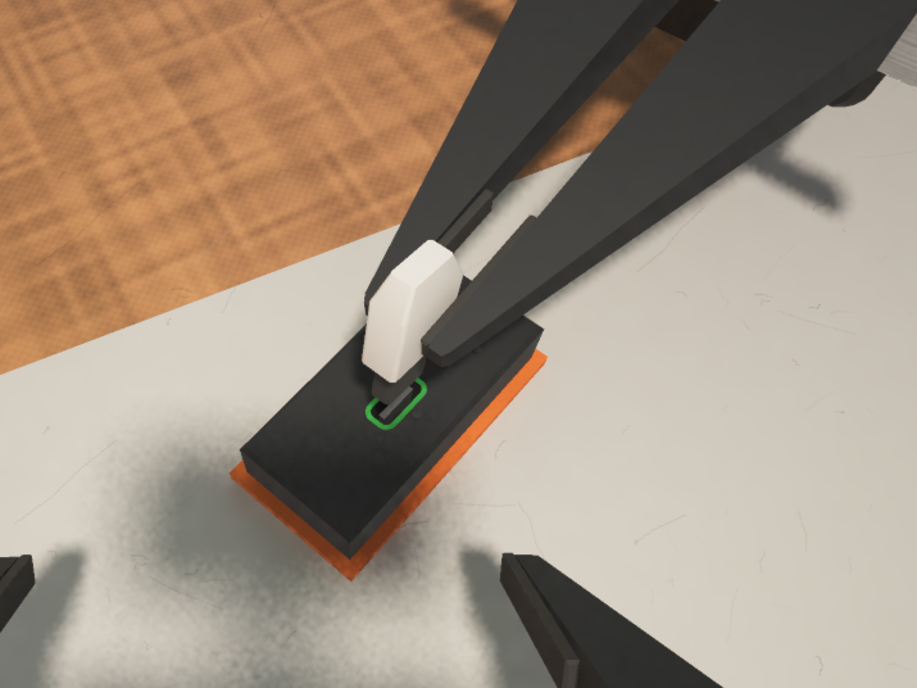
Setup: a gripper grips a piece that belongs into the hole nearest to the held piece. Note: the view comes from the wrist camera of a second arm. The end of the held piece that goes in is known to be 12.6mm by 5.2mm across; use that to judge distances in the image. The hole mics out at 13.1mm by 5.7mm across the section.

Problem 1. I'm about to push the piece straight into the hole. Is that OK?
No. Tilt the piece's top 3 degrees to the left and 7 degrees nearer to the camera, pivoting on its lower end. Move the piece 1 mm further from the camera. Then slide it straight in.

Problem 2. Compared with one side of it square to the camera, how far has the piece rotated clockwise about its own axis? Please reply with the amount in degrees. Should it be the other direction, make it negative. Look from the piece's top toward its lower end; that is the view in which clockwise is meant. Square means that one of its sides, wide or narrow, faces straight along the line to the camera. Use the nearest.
29

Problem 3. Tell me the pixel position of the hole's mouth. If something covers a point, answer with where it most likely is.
[396, 400]

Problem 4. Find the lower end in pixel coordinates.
[397, 382]

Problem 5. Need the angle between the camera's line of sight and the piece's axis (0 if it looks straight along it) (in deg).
36 degrees

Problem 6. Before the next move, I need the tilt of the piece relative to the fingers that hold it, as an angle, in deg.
75 degrees

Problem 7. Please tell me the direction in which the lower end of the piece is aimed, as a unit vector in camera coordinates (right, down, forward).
[-0.03, 0.50, 0.86]

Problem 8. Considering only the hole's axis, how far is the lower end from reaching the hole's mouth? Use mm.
10 mm

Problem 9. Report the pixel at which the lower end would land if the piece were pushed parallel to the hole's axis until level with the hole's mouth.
[394, 404]

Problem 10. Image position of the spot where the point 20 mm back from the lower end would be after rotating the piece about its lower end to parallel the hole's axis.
[404, 329]
